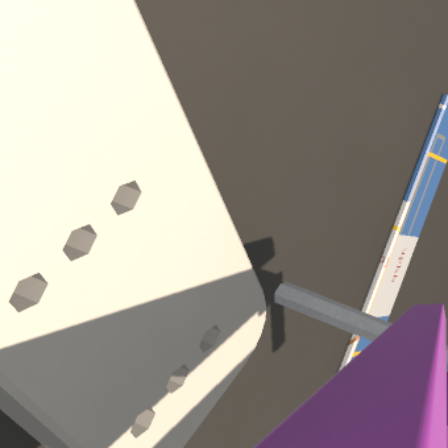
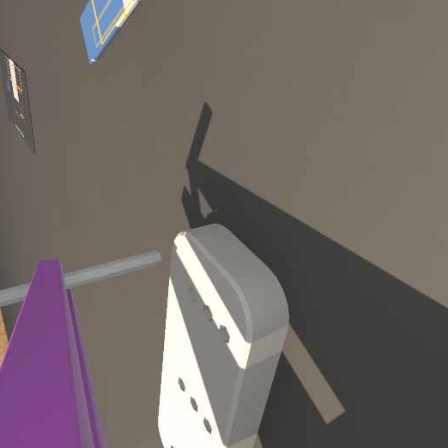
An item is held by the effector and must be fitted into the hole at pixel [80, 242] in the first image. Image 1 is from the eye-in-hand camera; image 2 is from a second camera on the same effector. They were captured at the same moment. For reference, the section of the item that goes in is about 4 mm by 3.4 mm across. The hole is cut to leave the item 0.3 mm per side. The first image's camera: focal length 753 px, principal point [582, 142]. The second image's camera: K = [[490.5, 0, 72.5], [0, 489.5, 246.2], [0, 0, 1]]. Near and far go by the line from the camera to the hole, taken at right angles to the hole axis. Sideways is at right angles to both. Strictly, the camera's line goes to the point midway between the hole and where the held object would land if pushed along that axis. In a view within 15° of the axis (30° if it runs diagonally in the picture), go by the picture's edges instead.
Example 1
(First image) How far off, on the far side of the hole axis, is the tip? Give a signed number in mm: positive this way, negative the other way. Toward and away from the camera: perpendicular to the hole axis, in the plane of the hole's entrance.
44.6
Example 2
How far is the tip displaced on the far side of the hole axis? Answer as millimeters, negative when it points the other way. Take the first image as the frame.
44.6
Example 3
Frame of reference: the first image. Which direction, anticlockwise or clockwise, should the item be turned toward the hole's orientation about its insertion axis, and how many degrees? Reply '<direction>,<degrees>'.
anticlockwise,17
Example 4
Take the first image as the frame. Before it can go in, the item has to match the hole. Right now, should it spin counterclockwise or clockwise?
counterclockwise
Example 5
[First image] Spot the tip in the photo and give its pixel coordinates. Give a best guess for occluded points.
[279, 291]
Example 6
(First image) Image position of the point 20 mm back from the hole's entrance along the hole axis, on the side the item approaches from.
[223, 301]
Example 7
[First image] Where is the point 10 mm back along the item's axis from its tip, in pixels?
[330, 311]
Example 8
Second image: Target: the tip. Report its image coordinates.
[159, 256]
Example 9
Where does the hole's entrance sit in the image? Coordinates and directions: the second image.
[194, 404]
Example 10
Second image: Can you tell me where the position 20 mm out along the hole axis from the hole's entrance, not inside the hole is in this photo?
[129, 426]
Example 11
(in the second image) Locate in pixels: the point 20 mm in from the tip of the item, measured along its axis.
[89, 275]
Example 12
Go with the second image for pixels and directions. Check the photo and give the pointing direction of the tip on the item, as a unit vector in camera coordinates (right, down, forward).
[0.95, -0.23, 0.22]
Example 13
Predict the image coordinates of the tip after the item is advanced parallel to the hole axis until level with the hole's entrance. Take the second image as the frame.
[169, 254]
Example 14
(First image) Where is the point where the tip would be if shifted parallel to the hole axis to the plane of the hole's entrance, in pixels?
[265, 285]
